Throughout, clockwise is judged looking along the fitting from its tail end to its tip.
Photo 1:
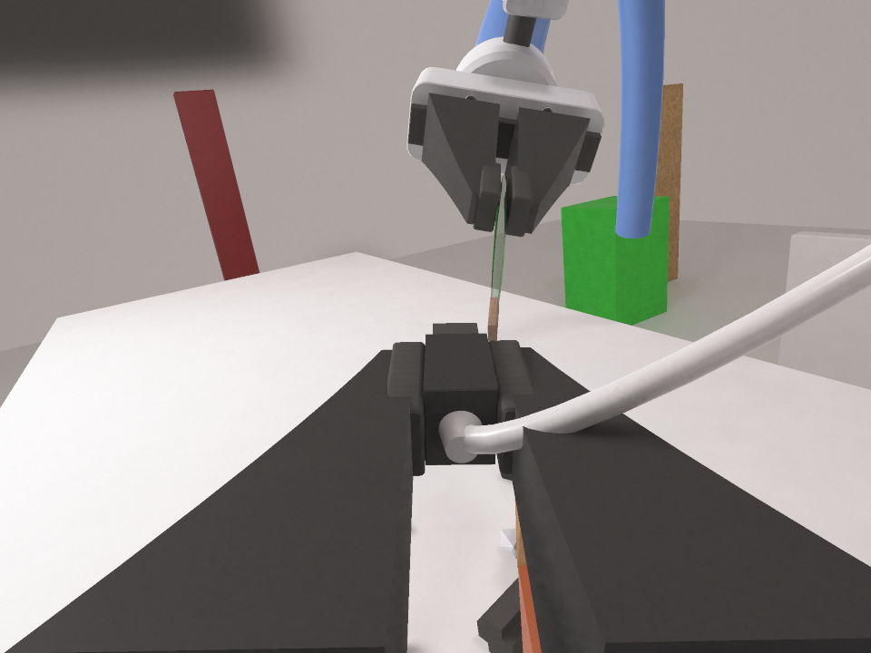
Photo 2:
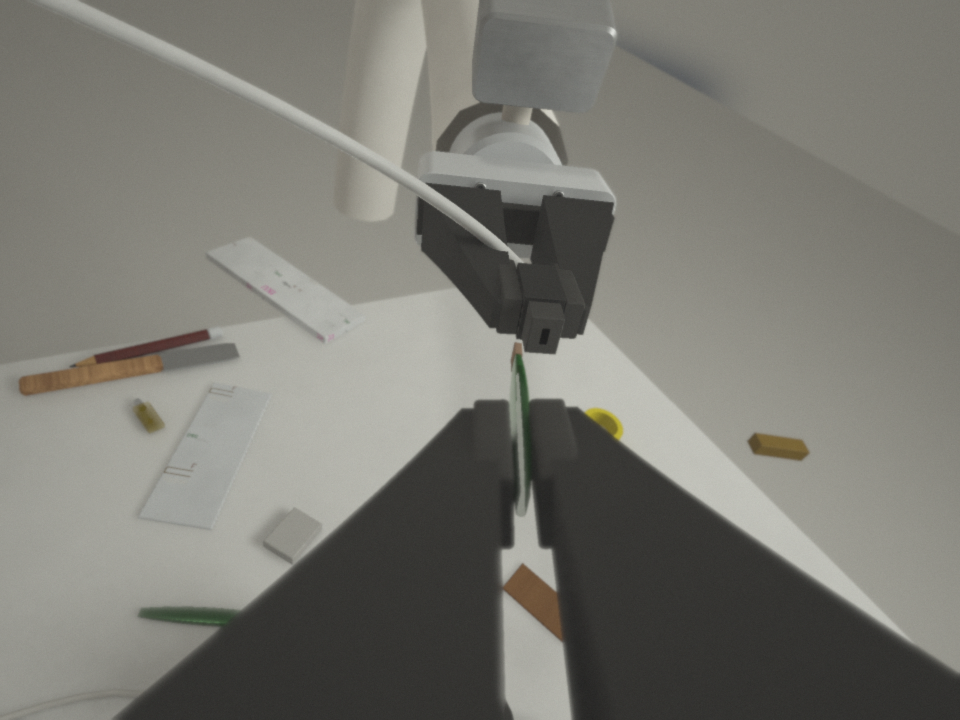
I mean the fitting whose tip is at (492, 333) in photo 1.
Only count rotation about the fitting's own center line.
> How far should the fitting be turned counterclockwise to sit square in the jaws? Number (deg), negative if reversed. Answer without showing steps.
12
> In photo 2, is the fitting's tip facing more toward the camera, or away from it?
Away
